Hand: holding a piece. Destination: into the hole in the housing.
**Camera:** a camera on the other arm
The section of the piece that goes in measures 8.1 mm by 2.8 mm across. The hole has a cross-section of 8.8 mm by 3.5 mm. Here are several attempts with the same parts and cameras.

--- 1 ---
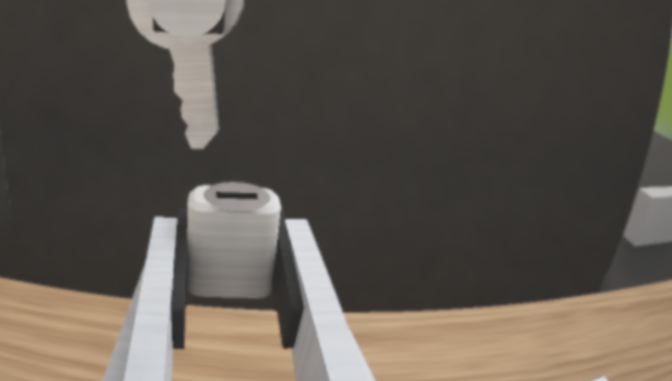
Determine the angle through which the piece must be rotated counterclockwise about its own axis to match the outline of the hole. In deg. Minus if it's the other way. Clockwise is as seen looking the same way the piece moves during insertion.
+10.1

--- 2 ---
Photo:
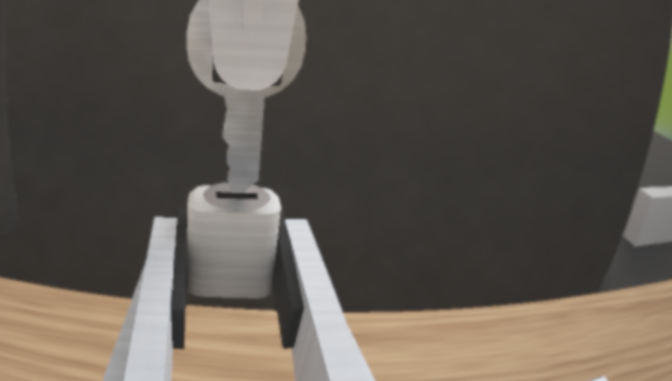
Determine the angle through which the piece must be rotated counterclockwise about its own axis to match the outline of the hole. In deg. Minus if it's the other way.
0.0
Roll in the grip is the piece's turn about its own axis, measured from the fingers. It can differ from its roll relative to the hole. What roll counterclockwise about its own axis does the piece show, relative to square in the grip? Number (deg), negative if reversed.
0.0

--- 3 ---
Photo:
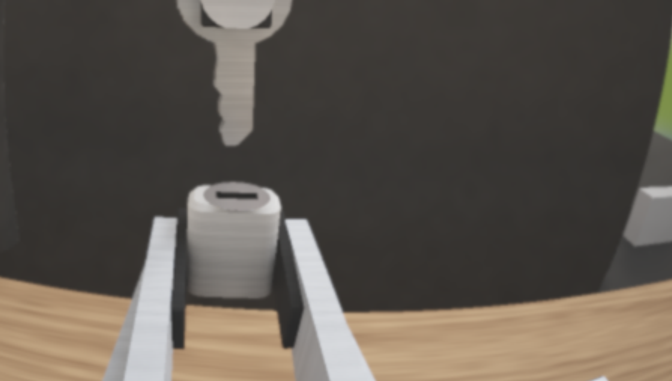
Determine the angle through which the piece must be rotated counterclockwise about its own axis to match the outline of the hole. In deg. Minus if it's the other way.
-8.8

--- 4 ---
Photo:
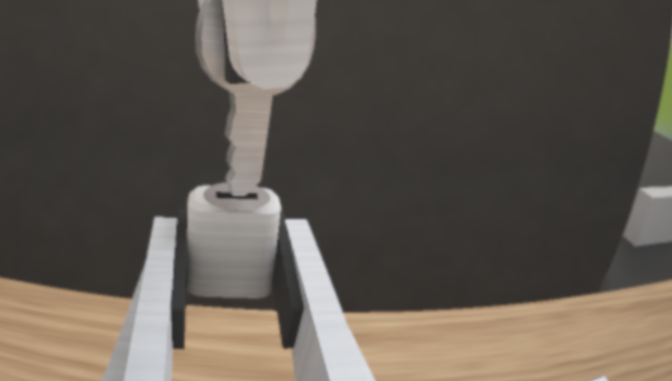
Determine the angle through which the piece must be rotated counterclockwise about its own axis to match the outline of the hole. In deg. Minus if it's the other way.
-19.3
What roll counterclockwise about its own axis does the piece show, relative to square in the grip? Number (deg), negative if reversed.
-0.1

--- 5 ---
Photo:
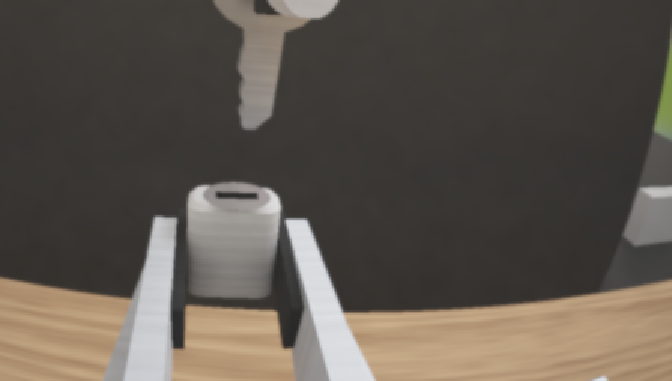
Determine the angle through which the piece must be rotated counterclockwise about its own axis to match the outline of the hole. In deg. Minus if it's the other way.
-6.1

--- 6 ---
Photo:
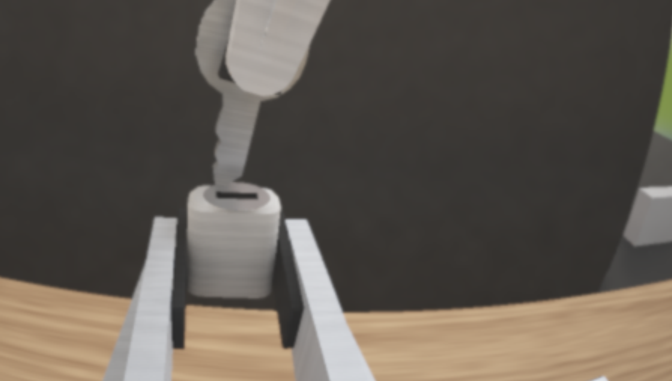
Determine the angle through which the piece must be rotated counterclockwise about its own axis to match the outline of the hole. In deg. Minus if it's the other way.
-3.8
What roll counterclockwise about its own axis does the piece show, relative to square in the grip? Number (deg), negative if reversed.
-2.1

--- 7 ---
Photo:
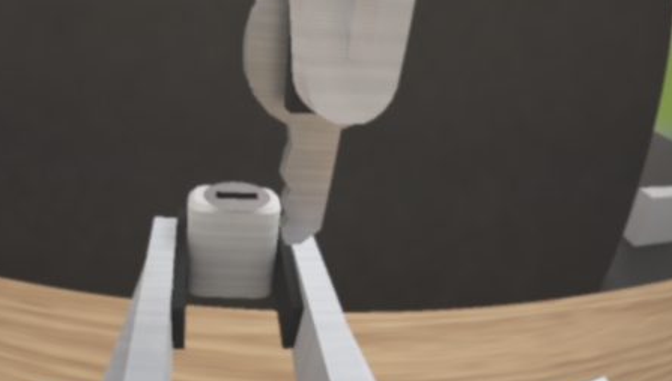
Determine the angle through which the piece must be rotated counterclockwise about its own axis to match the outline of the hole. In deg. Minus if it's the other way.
-4.6
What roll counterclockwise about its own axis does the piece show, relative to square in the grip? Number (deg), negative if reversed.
-6.8

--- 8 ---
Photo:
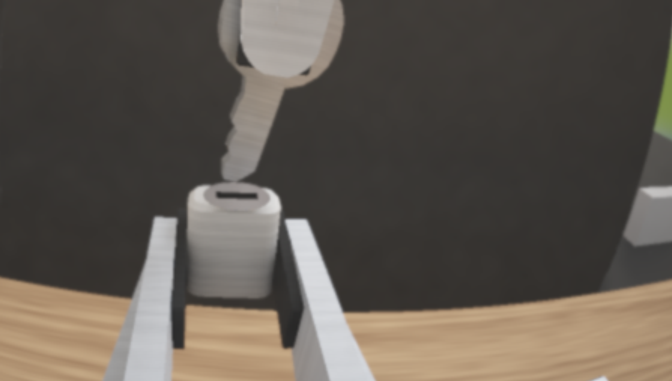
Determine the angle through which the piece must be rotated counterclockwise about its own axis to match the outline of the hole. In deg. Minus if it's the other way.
-10.2
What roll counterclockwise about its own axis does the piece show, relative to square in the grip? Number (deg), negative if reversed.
+10.1
